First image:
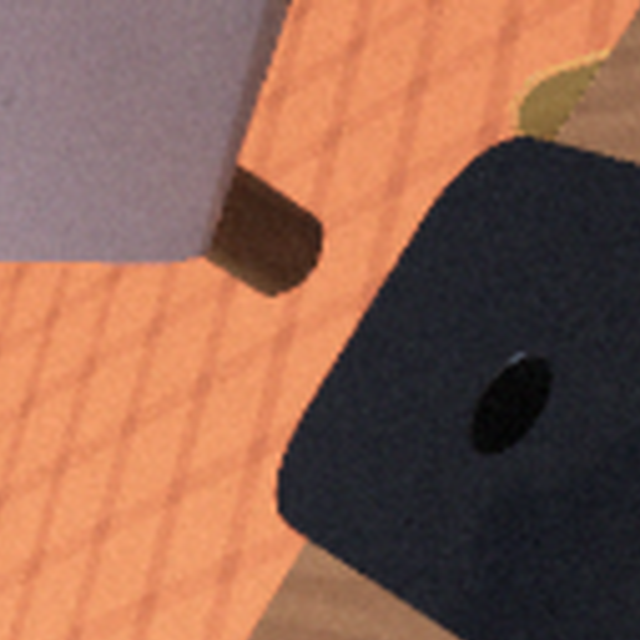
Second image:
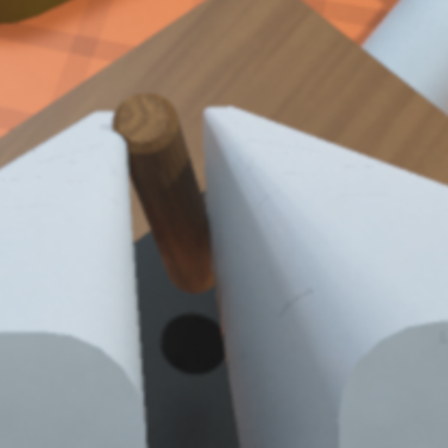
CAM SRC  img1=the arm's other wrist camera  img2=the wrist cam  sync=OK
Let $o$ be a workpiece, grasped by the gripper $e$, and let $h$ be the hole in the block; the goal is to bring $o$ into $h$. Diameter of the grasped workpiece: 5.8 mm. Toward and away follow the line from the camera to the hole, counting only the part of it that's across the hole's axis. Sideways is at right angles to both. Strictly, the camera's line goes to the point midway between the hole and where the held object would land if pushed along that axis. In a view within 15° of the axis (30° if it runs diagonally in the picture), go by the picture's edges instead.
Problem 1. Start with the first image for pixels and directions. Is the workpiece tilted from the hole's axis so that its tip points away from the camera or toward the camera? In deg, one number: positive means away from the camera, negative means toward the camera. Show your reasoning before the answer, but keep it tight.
If it were straight, the workpiece would be seen about 66° from end-on
It's seen about 54° from end-on
Its rear end leans 66 - 54 = 12° toward the camera, so its tip points away from the camera
=> 12
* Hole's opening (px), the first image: (509, 403)
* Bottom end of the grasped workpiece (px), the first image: (294, 259)
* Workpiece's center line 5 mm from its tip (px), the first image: (235, 220)
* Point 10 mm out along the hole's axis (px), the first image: (388, 325)
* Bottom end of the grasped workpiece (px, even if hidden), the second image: (195, 269)
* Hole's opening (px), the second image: (193, 343)
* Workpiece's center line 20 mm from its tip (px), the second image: (167, 188)
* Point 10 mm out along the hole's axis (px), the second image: (194, 300)
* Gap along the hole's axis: 17.6 mm
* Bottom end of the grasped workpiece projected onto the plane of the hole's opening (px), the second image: (194, 346)
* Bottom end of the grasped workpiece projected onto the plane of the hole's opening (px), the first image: (514, 399)
